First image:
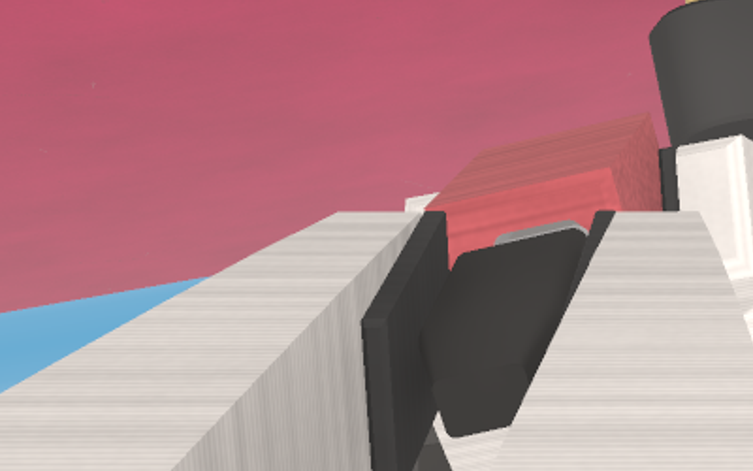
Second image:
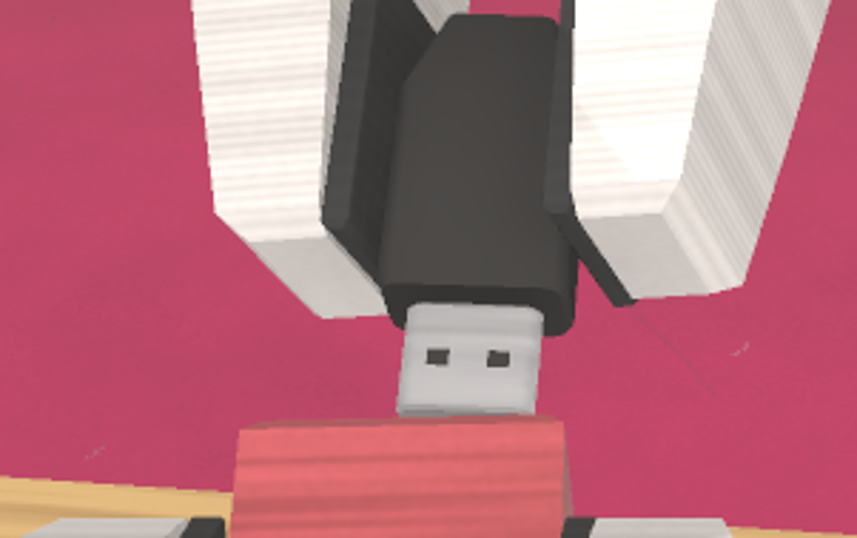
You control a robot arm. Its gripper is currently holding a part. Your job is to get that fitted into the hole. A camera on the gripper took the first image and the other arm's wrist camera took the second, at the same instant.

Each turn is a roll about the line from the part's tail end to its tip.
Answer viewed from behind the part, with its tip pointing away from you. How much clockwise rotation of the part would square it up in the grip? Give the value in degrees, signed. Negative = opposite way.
14
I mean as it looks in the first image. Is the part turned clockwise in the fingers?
No
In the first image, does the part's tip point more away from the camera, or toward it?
Away
